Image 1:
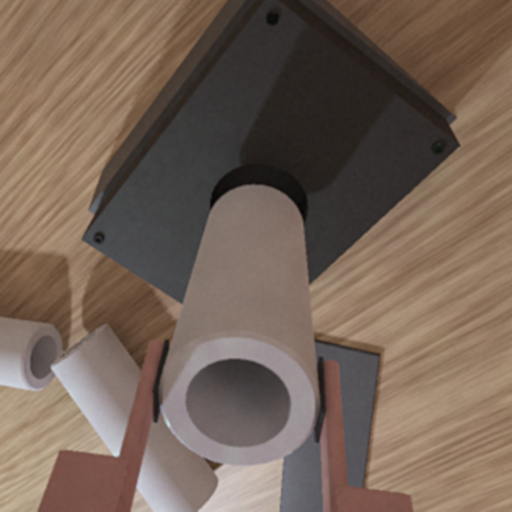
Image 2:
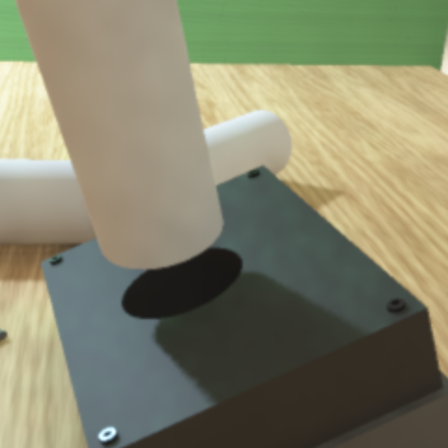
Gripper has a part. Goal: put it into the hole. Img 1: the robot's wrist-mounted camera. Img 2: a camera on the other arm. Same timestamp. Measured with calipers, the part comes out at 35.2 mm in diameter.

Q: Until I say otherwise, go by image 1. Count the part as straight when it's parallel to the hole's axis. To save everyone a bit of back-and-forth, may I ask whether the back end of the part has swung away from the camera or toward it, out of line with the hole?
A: Toward
